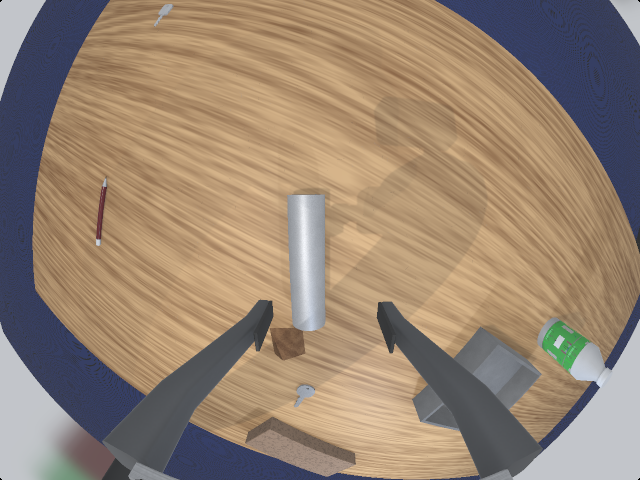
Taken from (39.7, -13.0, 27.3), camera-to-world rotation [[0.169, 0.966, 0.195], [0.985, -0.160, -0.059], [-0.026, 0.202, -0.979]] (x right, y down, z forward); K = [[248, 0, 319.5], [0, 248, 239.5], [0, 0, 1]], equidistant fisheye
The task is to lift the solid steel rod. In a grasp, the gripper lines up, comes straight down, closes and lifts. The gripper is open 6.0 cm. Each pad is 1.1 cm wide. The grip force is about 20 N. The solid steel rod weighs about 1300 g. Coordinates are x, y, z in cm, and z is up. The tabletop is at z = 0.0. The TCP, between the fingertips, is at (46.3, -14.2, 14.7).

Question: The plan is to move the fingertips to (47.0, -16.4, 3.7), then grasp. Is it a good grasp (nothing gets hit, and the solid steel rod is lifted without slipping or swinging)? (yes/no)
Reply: no

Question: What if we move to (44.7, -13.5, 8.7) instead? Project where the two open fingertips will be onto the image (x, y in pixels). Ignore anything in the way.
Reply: (292, 253) and (369, 254)

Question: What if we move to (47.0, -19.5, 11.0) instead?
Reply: (220, 301) and (296, 306)
